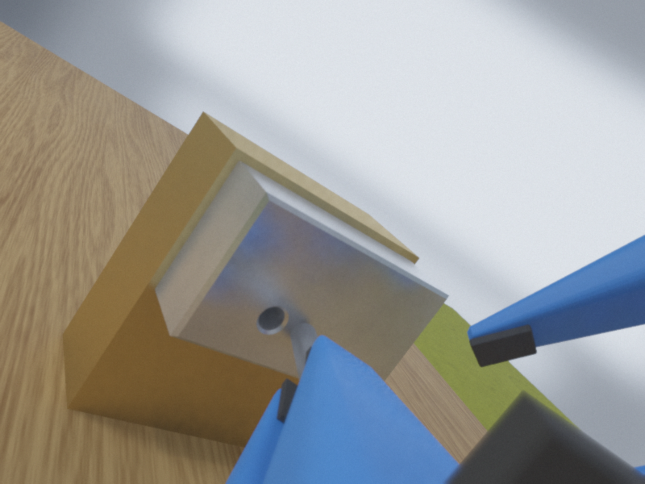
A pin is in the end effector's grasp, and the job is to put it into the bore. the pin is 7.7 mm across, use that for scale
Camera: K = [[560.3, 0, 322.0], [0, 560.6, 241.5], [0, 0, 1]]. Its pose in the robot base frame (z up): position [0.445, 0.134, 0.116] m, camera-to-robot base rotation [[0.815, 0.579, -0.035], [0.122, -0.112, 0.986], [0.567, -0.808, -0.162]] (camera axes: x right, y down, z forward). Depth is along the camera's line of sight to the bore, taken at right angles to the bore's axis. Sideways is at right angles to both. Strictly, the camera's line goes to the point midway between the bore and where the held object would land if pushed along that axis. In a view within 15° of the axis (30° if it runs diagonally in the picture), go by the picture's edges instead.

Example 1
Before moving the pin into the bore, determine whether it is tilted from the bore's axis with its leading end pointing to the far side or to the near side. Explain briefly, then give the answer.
Leading end at (303, 335)
10 mm back along its center line: (307, 349)
If it were straight, that would be at (316, 355)
The difference has a component of 8.9 px to the near side
At about 2.56 px/mm, that's 8.9 / 2.56 = 3.5 mm
Its tail end leans asin(3.5 / 10) = 20° that way, so its leading end points to the far side
Final answer: Far side

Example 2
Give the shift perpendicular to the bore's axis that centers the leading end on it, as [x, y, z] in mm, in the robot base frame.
[-8.7, -6.8, 0.1]

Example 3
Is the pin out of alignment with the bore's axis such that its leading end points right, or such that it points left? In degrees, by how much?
Right, 8 deg

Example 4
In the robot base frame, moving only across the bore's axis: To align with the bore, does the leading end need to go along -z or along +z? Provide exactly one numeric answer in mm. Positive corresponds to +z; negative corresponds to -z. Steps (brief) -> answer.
Move right ≈ -5.2 mm, along [0.37, 0.29, 0.88]
Move to the far side ≈ -9.8 mm, along [0.69, 0.54, -0.47]
z: -5.2 × 0.88 + -9.8 × -0.47 = 0.0 mm
Final answer: 0.0

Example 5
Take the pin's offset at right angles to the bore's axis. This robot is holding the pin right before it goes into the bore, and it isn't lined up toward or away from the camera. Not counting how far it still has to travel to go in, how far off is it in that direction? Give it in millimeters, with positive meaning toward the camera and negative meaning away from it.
-9.8 mm

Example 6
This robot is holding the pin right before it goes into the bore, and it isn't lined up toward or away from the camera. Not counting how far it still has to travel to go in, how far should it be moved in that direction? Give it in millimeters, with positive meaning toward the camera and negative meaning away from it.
+9.8 mm
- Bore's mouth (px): (272, 320)
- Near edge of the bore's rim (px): (266, 311)
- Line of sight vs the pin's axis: 24 deg
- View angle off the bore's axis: 40 deg
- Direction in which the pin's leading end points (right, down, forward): [-0.14, -0.23, 0.96]
